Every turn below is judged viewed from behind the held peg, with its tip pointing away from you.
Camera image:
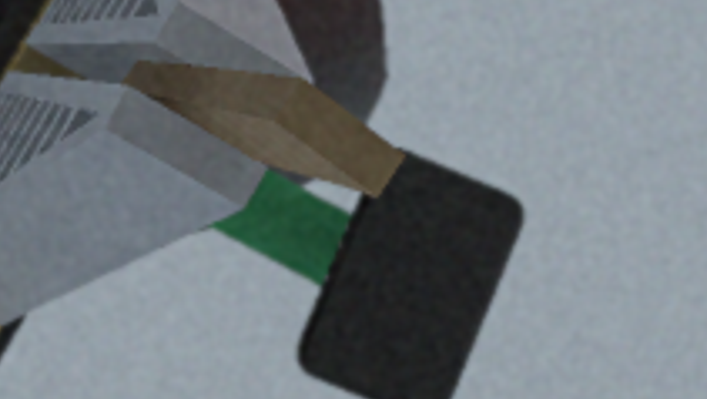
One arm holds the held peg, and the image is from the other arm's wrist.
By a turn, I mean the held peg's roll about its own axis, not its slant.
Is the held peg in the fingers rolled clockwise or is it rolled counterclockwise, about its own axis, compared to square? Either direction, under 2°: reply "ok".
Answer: Counterclockwise
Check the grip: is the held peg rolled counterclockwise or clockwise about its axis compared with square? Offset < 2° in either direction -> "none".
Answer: Counterclockwise
